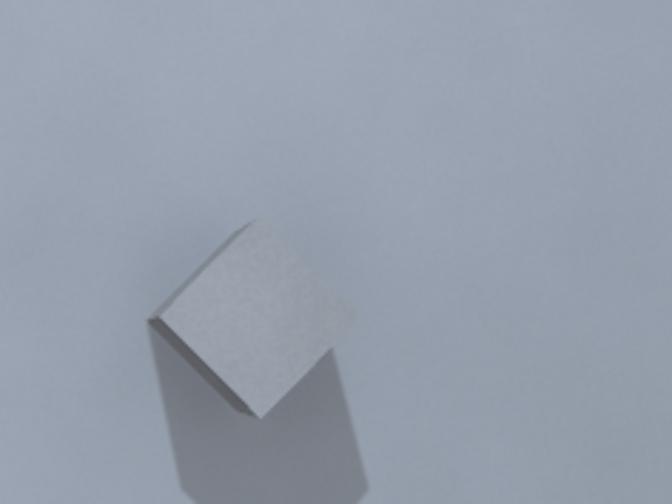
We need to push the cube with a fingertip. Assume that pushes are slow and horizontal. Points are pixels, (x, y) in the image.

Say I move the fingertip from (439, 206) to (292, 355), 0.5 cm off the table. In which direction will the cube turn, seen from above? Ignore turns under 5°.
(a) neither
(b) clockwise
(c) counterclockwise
b
